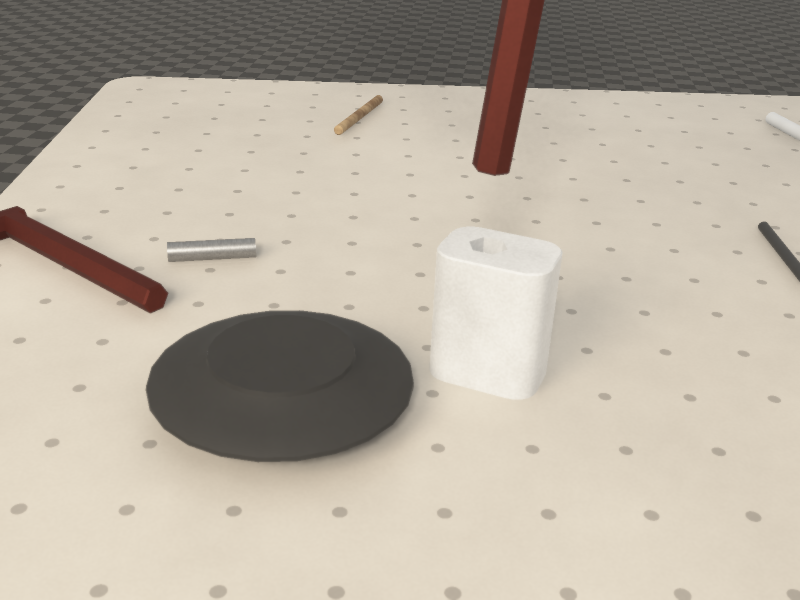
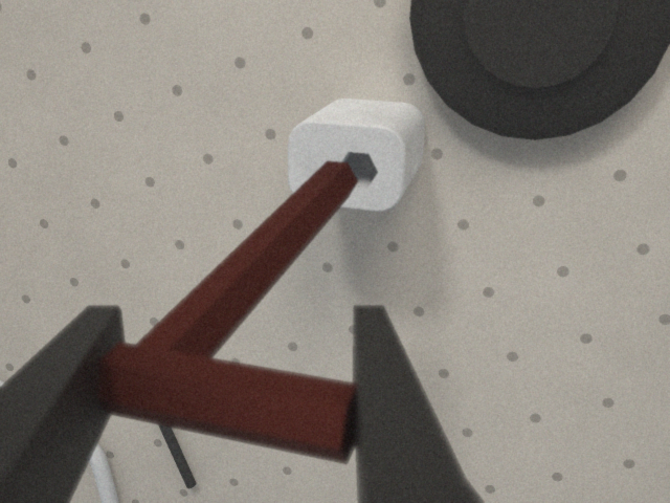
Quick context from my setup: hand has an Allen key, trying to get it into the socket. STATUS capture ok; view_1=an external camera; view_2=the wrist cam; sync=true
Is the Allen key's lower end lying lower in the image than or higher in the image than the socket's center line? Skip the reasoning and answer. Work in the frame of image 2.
higher
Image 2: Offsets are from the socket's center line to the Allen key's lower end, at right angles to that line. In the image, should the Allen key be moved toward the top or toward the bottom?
Bottom
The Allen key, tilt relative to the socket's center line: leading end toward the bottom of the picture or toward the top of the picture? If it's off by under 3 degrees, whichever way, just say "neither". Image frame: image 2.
up
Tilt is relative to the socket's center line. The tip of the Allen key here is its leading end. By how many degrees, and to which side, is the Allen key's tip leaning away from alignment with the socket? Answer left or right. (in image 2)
4 degrees, right
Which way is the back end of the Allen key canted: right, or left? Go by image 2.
It's canted left.
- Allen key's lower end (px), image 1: (490, 170)
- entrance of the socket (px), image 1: (488, 245)
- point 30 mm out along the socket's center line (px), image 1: (498, 137)
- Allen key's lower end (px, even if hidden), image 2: (338, 178)
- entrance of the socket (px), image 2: (357, 170)
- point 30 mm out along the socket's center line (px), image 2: (328, 202)
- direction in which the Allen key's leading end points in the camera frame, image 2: [0.32, -0.42, 0.85]
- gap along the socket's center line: 22.3 mm
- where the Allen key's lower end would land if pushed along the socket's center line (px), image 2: (359, 156)
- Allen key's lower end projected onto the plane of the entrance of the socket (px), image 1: (483, 250)
